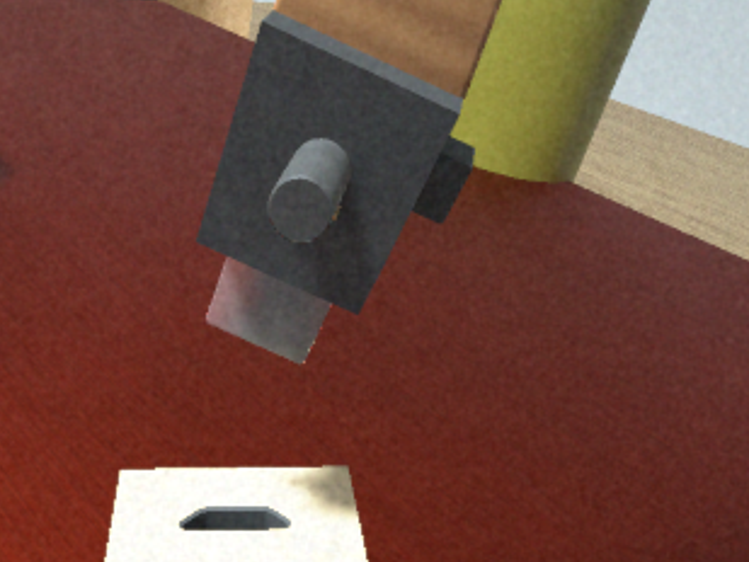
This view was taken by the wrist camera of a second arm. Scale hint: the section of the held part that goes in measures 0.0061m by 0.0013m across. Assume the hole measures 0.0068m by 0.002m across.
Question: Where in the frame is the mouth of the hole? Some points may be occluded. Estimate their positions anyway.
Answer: x=235, y=518

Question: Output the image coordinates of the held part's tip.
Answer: x=256, y=338

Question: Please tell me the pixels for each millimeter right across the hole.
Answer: 15.4

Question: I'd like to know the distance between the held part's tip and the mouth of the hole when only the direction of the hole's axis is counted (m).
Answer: 0.0114 m

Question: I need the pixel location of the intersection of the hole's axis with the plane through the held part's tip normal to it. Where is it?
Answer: x=232, y=358

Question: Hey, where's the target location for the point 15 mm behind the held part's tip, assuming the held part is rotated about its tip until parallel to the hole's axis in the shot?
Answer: x=259, y=24

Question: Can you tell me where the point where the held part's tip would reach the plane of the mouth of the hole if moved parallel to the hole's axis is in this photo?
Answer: x=255, y=495

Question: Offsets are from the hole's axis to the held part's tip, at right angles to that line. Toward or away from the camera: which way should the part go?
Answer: Toward the camera

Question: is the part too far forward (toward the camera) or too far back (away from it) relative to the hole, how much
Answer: too far back, 2.4 mm

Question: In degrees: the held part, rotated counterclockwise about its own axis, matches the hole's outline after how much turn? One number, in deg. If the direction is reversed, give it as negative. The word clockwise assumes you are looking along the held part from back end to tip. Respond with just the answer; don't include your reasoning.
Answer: +14.8

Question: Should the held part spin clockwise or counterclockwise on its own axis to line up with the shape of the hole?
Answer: Counterclockwise

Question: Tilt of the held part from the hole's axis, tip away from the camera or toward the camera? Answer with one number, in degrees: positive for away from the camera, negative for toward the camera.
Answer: +7.6

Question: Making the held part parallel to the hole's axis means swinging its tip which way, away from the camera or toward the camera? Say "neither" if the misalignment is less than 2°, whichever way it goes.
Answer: Toward
